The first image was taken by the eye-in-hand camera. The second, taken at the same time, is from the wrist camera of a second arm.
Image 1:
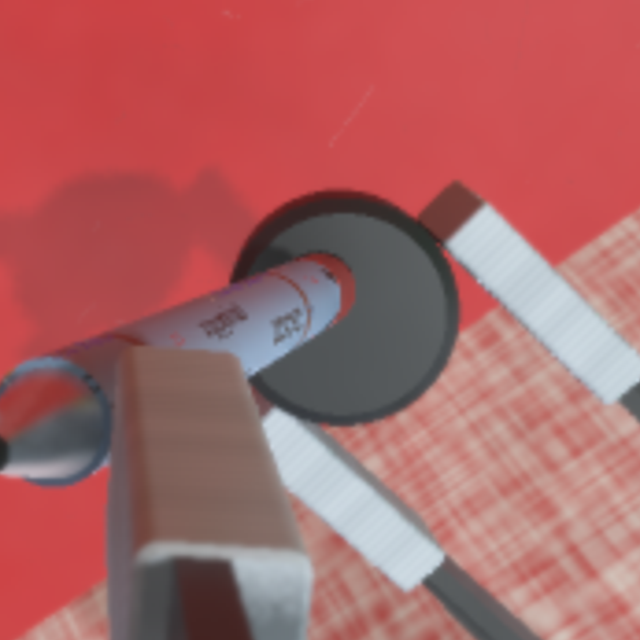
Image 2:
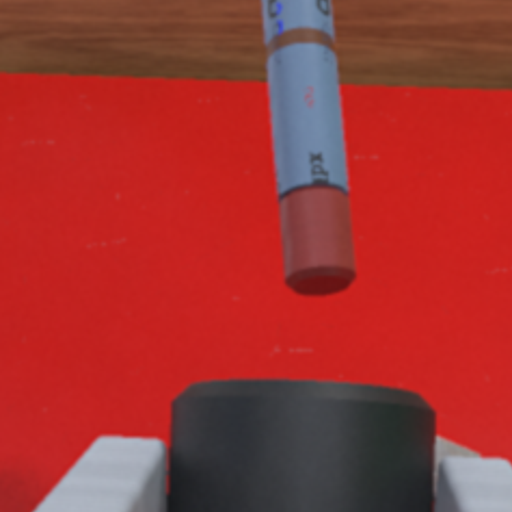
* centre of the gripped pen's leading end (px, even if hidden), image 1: (320, 289)
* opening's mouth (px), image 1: (318, 287)
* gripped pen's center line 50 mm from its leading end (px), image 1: (242, 327)
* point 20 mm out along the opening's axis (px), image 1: (320, 303)
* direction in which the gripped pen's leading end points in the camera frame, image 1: [0.34, -0.11, 0.94]
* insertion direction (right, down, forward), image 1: [0.14, -0.14, 0.98]
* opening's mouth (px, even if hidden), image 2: (308, 395)
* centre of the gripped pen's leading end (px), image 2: (321, 286)
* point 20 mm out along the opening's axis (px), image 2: (314, 256)
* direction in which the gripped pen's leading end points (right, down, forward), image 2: [0.08, 0.98, -0.19]
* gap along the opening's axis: 16.0 mm
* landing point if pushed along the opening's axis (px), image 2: (316, 396)
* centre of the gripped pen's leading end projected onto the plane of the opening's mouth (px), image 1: (318, 277)
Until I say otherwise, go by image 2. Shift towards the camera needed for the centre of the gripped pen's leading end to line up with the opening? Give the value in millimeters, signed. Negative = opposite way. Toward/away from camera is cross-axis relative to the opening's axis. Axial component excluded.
1.1
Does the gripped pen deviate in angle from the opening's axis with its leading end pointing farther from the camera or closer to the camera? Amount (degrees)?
closer, 9°
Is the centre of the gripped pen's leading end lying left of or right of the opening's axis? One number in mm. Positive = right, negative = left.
1.2
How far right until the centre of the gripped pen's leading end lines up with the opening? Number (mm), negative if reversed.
-1.2
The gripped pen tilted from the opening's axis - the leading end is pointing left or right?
right
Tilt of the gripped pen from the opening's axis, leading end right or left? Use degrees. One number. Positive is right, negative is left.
7
